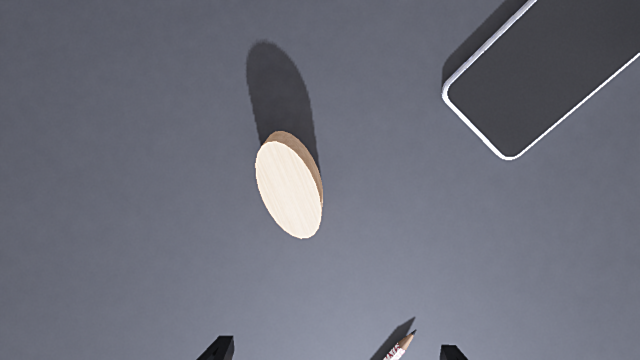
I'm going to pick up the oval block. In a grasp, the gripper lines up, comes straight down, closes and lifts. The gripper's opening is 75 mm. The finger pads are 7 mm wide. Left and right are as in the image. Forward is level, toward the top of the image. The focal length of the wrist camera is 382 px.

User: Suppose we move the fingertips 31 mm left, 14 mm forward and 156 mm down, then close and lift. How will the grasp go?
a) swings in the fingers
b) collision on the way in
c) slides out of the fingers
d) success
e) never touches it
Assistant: d
